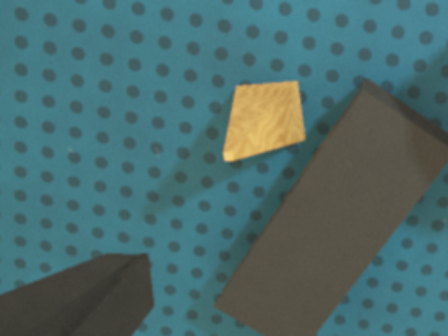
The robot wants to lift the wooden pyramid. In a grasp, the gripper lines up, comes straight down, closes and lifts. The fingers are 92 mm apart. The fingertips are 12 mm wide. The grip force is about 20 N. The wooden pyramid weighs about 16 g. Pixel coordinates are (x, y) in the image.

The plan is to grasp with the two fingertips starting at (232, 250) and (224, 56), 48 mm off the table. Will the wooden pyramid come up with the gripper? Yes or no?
Yes
